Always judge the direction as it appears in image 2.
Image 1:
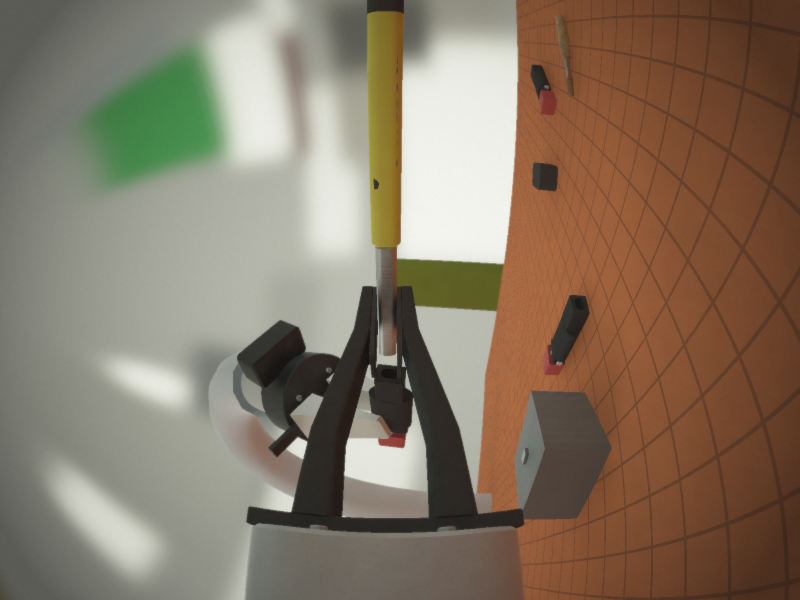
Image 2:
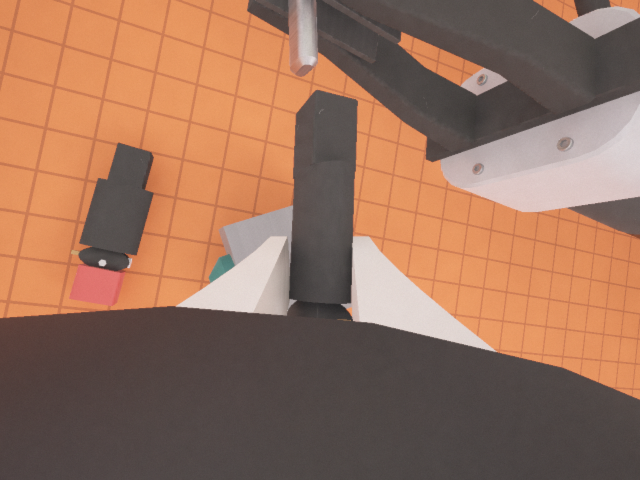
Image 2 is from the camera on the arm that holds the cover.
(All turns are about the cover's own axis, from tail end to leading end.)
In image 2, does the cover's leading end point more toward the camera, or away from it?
Away
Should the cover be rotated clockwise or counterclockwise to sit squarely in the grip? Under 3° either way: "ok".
Counterclockwise
